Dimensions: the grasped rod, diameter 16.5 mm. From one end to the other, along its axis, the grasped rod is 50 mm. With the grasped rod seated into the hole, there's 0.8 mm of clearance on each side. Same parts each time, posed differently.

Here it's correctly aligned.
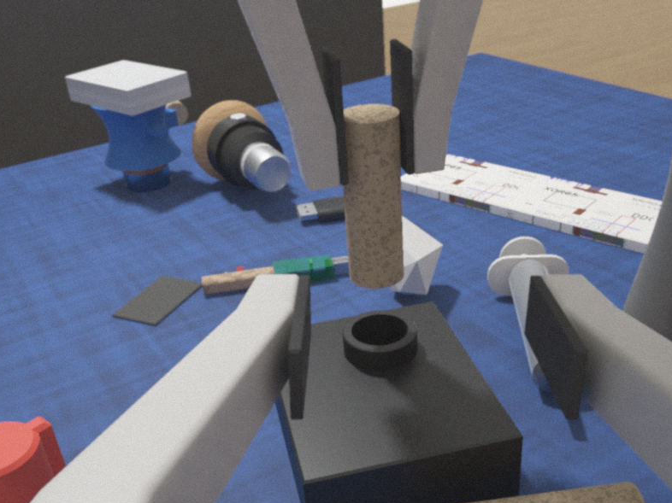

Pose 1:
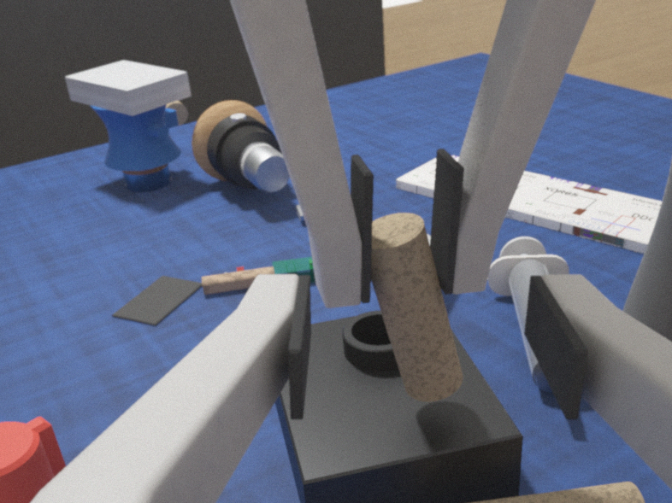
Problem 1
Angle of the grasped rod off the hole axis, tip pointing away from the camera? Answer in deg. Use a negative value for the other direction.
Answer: +3
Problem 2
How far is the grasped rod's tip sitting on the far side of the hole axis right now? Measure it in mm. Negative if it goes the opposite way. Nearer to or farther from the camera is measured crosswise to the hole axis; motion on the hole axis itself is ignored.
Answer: -30.1

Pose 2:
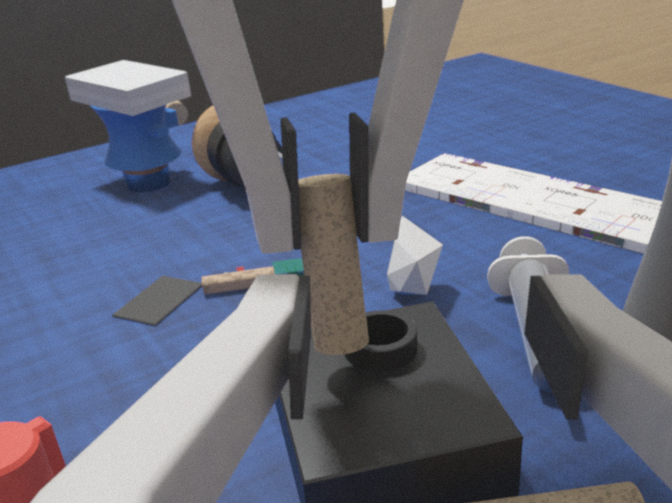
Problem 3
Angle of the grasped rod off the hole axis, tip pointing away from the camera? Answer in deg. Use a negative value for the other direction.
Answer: -11
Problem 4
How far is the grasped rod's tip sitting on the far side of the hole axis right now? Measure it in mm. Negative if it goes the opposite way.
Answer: -11.2

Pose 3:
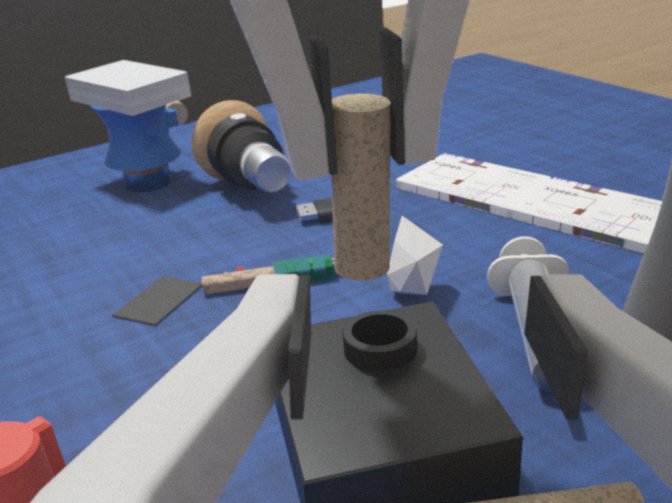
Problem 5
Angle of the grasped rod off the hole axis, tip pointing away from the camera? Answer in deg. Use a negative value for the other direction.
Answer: 0
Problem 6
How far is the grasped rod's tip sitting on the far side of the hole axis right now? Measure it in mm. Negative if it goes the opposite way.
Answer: -0.3

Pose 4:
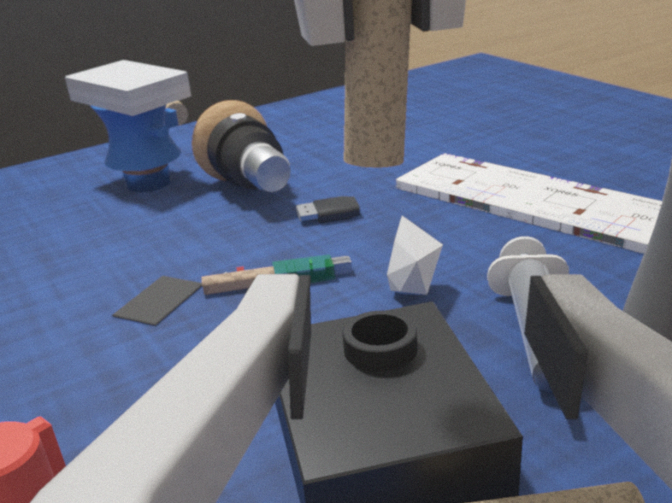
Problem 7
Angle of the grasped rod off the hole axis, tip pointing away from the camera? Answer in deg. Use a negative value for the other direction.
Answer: -8
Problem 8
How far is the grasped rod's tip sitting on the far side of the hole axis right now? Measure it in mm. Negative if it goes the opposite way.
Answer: -2.4

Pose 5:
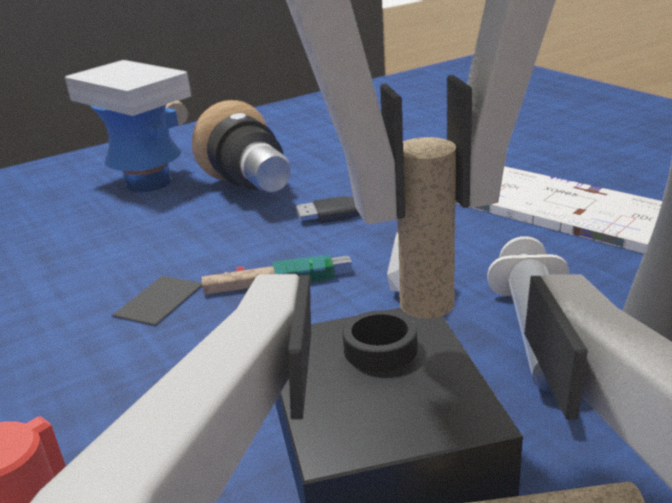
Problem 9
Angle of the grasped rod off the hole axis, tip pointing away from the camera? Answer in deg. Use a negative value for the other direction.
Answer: 0
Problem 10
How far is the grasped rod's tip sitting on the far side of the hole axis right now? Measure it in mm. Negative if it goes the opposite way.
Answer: -1.8

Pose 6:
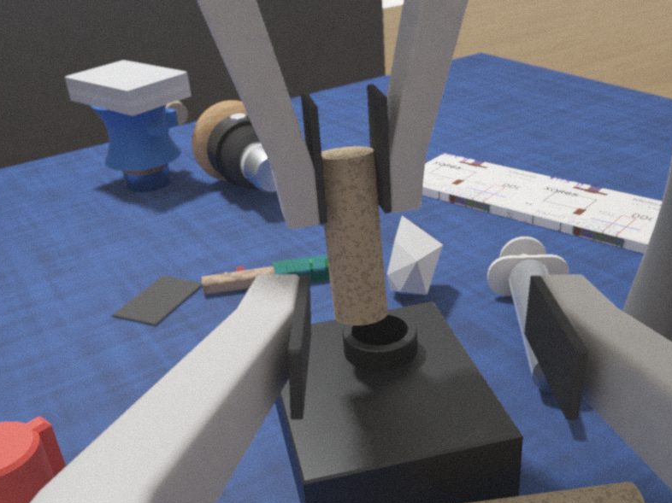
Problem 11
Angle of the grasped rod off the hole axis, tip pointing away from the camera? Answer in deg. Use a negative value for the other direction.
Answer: -9
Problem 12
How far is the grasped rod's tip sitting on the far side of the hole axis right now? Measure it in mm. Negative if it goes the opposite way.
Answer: -3.3

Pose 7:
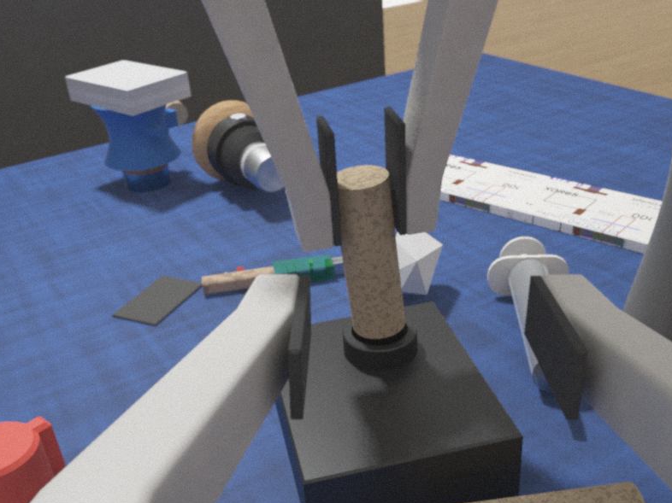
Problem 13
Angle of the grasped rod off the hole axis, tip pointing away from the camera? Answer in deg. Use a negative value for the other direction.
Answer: +1
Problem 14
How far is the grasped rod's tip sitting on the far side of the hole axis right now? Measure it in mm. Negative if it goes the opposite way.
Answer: 0.0
